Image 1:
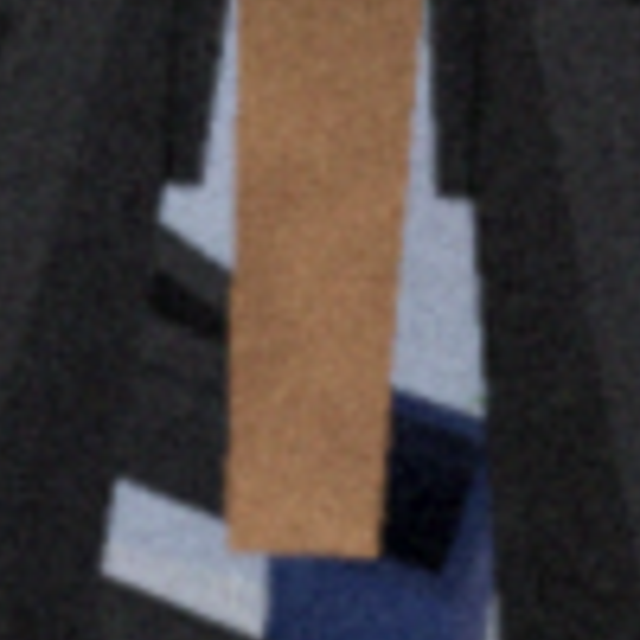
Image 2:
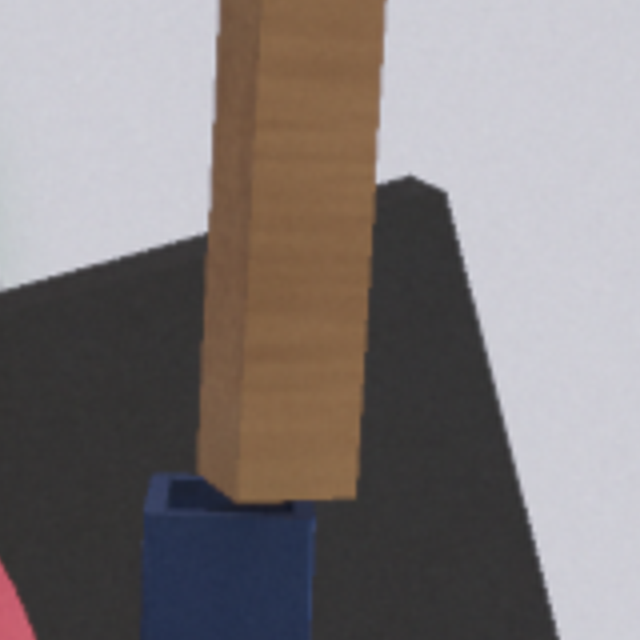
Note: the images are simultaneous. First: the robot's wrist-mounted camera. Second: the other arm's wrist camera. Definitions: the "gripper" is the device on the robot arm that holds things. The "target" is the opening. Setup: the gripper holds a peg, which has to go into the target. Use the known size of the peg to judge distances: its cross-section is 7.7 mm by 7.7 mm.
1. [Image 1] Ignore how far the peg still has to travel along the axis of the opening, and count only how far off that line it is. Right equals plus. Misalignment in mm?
-4.7 mm

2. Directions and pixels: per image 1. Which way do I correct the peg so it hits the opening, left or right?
right

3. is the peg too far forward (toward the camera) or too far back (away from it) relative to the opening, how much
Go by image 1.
too far forward, 1.5 mm

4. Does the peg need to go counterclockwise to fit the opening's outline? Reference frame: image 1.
No

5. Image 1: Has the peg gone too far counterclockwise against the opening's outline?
Yes

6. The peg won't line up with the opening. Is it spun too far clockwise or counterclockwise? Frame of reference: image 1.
It's spun 20° too far counterclockwise.
